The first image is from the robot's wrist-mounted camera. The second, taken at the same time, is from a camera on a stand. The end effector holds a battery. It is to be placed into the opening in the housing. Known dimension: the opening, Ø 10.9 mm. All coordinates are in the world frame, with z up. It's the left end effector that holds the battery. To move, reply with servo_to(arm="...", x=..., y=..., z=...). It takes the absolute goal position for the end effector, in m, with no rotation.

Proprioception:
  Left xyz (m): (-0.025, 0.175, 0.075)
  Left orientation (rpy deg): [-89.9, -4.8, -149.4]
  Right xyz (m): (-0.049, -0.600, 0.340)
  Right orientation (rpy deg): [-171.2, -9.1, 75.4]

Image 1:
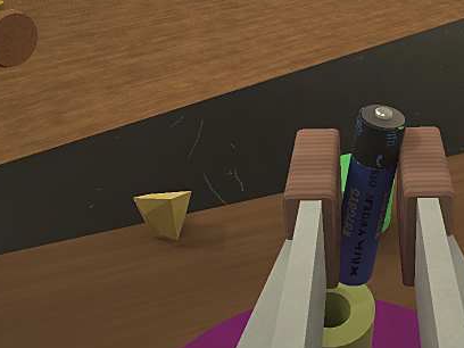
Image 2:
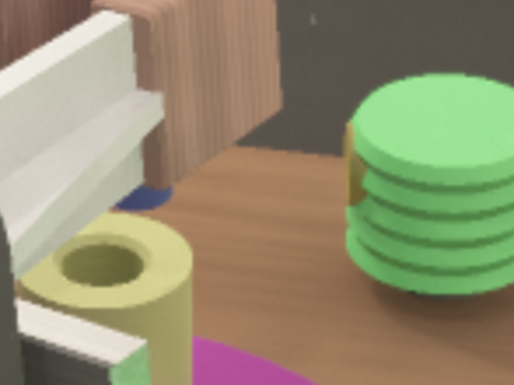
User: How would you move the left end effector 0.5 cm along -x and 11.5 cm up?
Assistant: servo_to(arm="left", x=-0.030, y=0.175, z=0.190)
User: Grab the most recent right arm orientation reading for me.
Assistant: [-171.2, -9.1, 75.4]
